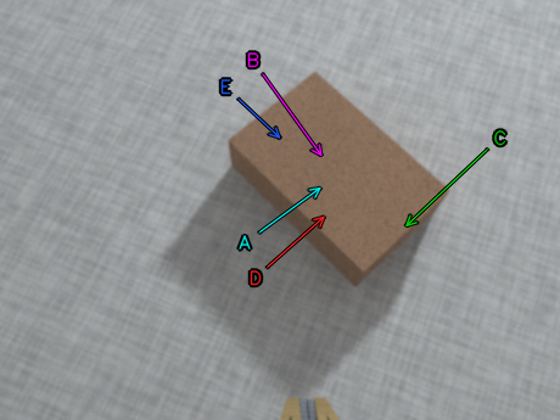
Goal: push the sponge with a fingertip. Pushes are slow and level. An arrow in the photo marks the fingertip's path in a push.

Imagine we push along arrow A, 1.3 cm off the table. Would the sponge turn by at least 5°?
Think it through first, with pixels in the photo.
The push goes from [259, 232] to [319, 188].
In the photo, it goes mostly right.
The center of mass is at [334, 177].
The push's line passes through the center of mass.
Pushing right, through the center of mass, slides it with almost no turn.
Answer: No.
